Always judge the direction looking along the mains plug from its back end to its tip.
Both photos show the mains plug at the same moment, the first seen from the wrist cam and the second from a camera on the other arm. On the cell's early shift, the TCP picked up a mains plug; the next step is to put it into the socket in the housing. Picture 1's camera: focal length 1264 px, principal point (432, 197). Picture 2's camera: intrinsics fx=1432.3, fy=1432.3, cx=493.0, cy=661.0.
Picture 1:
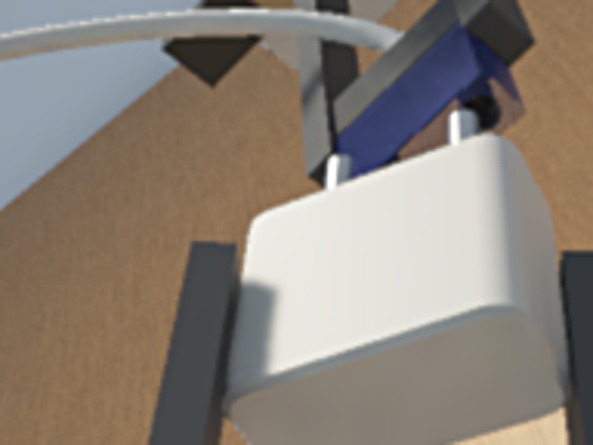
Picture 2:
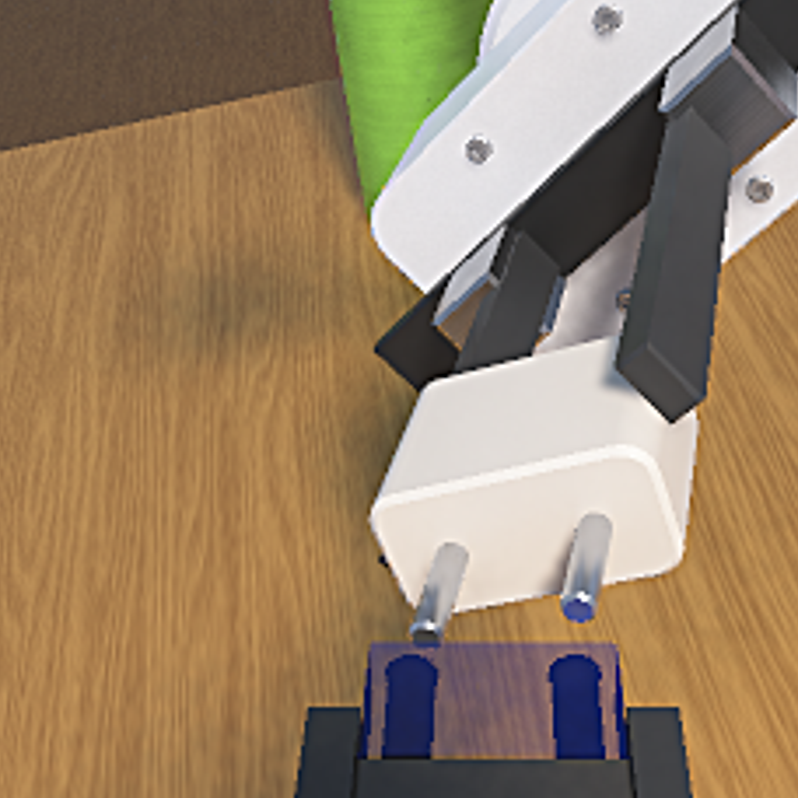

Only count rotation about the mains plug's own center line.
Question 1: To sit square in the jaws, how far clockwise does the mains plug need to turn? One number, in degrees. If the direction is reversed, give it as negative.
26

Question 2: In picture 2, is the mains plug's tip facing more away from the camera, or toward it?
Toward
